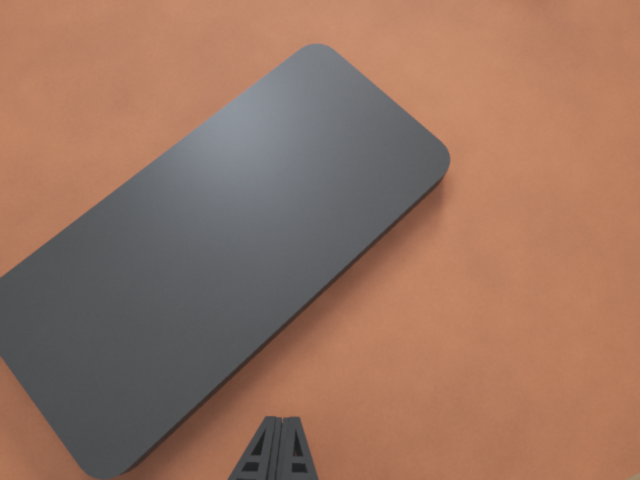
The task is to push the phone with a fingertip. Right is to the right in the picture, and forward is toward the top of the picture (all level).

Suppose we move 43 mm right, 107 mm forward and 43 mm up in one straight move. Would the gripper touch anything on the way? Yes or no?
No

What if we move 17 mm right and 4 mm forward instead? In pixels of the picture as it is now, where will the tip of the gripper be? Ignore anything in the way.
(342, 412)

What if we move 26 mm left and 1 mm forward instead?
(189, 420)
